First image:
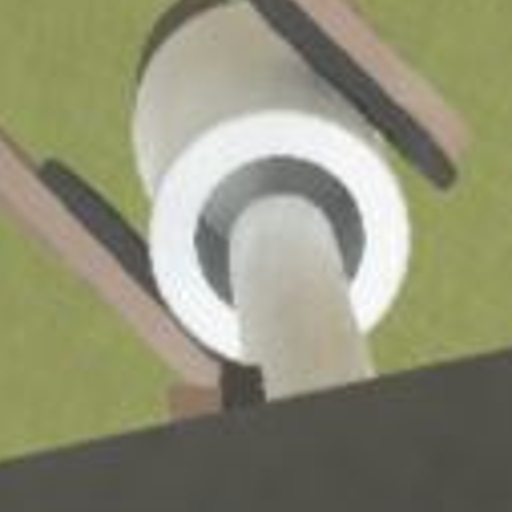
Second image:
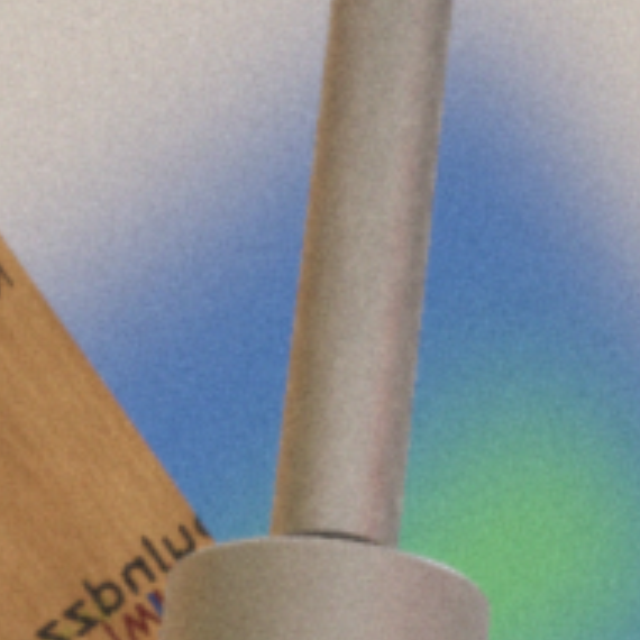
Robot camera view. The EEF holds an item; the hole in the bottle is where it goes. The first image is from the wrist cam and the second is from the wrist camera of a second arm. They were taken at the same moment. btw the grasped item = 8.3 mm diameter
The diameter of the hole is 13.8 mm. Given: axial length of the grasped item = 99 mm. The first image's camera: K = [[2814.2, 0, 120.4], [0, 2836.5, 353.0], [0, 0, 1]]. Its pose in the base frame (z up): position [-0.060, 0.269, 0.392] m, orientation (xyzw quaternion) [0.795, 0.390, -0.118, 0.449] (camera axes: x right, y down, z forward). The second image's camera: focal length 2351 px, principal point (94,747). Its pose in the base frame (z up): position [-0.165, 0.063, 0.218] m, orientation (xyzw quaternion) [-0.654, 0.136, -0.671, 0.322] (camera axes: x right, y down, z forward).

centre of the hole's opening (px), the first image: (280,240)
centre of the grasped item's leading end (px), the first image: (281,246)
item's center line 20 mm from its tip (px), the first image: (292,301)
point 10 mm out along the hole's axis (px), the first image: (285,265)
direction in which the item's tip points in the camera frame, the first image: [0.02, -0.23, 0.97]
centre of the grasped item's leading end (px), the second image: (332,552)
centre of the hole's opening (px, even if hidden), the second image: (328,591)
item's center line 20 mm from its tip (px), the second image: (363,269)
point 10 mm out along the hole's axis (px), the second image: (343,446)
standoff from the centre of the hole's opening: 2.6 mm
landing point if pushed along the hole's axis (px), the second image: (328,591)
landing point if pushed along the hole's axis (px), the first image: (280,240)
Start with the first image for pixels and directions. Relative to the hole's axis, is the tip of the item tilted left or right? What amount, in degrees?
0°
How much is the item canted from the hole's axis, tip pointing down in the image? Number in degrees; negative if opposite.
0
